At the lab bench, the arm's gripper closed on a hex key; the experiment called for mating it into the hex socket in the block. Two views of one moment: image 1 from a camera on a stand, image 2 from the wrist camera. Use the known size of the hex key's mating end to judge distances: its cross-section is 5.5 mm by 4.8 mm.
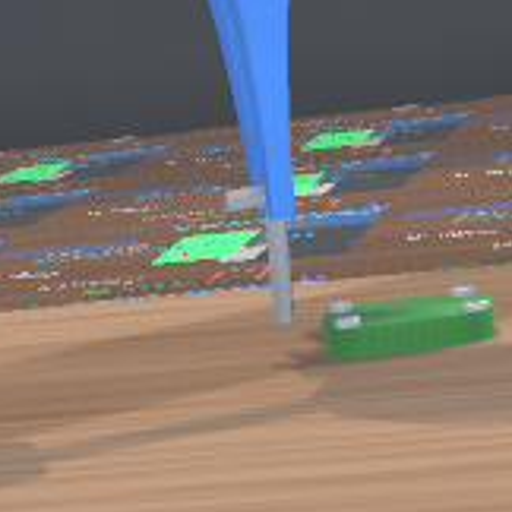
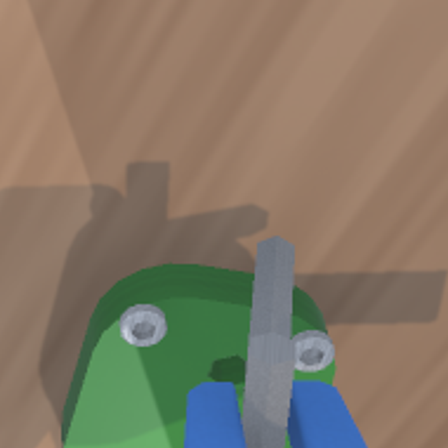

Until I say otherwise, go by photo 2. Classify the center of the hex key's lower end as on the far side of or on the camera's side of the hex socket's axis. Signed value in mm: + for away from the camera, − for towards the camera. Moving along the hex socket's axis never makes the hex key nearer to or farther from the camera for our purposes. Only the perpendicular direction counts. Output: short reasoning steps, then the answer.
Photo 2: tip at (275, 251), hex socket at (231, 373)
Photo 1: tip at (284, 322), hex socket at (369, 312)
Let g be the gap along the axis, d the offset away from photo 2's camera, and s the offset to the right in photo 2
s ≈ 9.2 mm
In photo 2 it looks -14.8 mm out along the axis: 0.68 g + 0.73 d - 0.03 s = -14.8
In photo 1 it looks 0.1 mm out along the axis: 0.98 g + 0.09 d + 0.15 s = 0.1
Solving: g = 0.6 mm, d = -20.4 mm
So: -20.4
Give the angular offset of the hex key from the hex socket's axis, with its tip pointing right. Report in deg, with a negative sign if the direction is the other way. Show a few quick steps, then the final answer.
Tip at (275, 251)
30 mm back along its center line: (265, 402)
If it were straight, that would be at (315, 409)
The difference has a component of 47.8 px left
At about 9.08 px/mm, that's 47.8 / 9.08 = 5.3 mm
Its tail end leans asin(5.3 / 30) = 10° that way, so its tip points right
So: 10
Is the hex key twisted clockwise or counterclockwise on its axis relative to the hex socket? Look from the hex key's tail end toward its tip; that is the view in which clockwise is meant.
counterclockwise
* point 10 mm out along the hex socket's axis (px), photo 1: (365, 275)
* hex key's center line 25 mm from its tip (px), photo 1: (276, 232)
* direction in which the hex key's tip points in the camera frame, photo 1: [0.12, 0.90, 0.43]
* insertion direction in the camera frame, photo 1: [0.13, 0.96, 0.25]
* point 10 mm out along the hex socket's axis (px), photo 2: (240, 422)
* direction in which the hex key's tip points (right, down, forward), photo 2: [0.23, -0.59, 0.77]
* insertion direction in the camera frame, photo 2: [0.05, -0.62, 0.79]
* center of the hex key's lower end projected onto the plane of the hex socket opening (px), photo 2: (274, 248)
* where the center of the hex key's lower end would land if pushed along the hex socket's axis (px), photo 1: (285, 324)
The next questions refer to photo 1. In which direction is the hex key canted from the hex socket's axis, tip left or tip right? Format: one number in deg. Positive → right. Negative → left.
-2
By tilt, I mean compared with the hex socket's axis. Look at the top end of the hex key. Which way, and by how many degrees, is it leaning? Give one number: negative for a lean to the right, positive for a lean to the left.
-2°
